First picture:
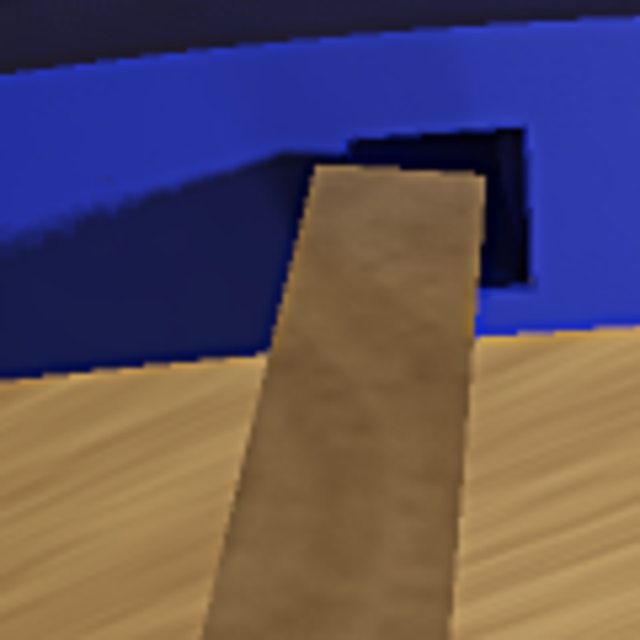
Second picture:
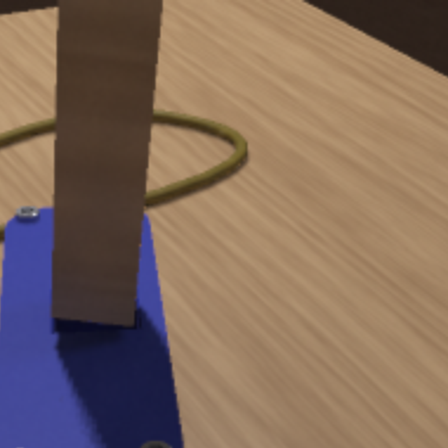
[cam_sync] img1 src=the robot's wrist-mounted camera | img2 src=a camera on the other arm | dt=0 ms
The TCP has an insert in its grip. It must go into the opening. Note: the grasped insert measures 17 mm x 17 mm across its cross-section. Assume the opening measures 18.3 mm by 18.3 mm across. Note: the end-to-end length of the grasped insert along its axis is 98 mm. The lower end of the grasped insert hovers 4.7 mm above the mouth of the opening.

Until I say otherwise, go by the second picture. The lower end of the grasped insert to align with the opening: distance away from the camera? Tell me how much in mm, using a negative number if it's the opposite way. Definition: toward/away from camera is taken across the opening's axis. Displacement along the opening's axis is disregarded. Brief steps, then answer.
The second picture: leading end at (95, 299), opening at (95, 308)
The first picture: leading end at (398, 239), opening at (440, 216)
Let g be the gap along the axis, d the offset away from the second picture's camera, and s the offset to the right in the second picture
s ≈ 0.3 mm
In the second picture it looks 1.9 mm out along the axis: 0.88 g + 0.48 d = 1.9
In the first picture it looks -4.7 mm across the axis (right is positive): 1.0 d - 0.08 s = -4.7
Solving: g = 4.7 mm, d = -4.7 mm
Final answer: 4.7
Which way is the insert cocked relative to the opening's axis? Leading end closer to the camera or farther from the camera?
farther
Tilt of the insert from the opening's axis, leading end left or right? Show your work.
Leading end at (95, 299)
50 mm back along its center line: (109, 63)
If it were straight, that would be at (75, 48)
The difference has a component of 31.9 px right
At about 5.59 px/mm, that's 31.9 / 5.59 = 5.7 mm
Its back end leans asin(5.7 / 50) = 7° that way, so its leading end points left
Final answer: left
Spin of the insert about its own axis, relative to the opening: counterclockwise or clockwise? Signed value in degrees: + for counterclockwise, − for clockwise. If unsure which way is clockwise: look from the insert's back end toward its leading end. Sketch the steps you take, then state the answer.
Across its leading end, its midline runs from (57, 294) to (133, 303)
Matched to the opening, that would run from (57, 297) to (133, 300)
So it's rolled about 6° clockwise
Final answer: -6
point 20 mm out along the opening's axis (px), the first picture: (453, 295)
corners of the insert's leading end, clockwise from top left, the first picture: (321, 166), (481, 177), (471, 310), (320, 299)
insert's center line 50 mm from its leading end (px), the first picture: (350, 553)
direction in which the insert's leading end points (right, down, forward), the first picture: [0.11, -0.71, 0.69]
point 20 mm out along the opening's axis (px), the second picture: (88, 220)
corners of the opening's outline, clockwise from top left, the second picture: (52, 290), (134, 285), (139, 327), (53, 332)
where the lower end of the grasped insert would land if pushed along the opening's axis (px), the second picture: (97, 319)
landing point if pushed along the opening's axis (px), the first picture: (396, 222)
